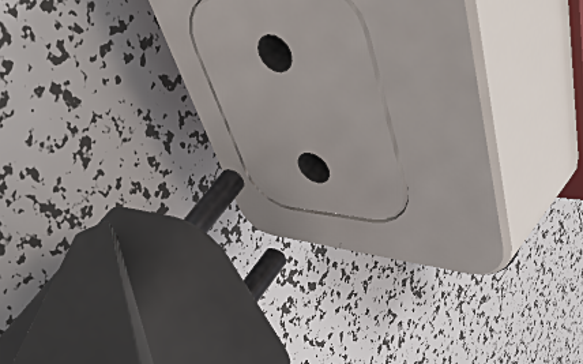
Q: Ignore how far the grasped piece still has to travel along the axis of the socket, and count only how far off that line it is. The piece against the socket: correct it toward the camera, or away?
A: toward the camera

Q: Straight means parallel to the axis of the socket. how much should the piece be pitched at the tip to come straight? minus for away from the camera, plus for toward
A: -4°

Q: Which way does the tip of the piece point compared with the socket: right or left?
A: Left

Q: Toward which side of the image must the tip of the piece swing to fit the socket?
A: Right

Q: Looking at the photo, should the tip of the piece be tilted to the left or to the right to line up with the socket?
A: To the right.
